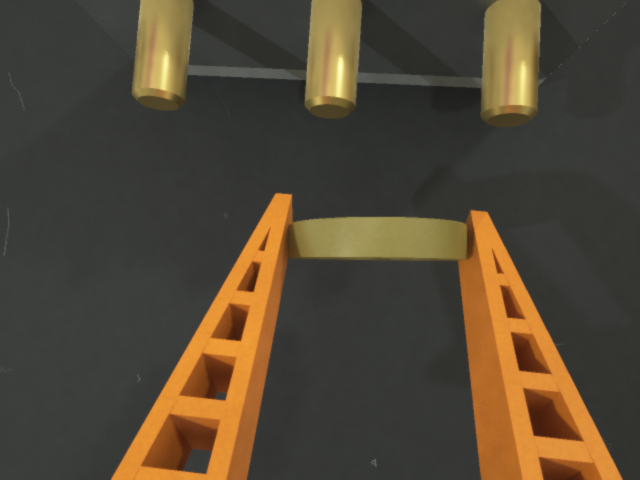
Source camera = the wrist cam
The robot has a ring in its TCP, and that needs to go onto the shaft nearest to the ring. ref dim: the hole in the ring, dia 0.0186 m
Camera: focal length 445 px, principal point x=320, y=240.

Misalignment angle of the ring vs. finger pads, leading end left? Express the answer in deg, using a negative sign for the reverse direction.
+5
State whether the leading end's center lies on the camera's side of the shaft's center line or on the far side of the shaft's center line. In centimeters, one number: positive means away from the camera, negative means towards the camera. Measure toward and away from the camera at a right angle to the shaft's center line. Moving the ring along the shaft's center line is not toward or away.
-0.42
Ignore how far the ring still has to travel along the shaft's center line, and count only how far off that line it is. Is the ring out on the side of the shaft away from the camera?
No
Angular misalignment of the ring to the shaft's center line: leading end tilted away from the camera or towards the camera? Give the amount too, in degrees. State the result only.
Towards, 1 degree
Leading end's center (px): x=375, y=226
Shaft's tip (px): x=329, y=111
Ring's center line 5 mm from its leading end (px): x=375, y=244
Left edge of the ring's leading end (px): x=289, y=225
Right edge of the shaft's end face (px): x=349, y=112
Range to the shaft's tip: 13.6 cm
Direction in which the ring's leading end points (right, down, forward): [0.01, -1.00, 0.06]
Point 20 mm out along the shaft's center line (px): x=325, y=179
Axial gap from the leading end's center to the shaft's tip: 3.33 cm
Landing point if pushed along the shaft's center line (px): x=382, y=108
